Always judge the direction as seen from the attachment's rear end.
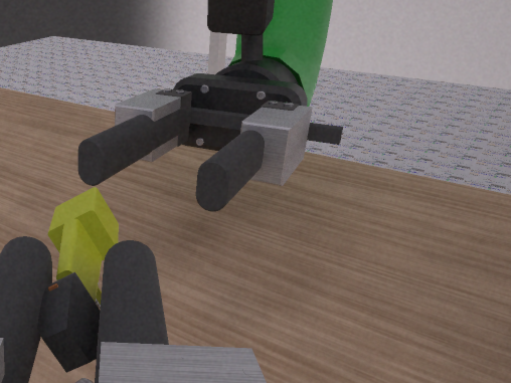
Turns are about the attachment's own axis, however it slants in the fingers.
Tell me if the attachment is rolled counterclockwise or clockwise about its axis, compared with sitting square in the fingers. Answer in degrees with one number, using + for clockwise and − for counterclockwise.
-30.7
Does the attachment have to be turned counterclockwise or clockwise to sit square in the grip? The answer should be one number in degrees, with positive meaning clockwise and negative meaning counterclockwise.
30.7
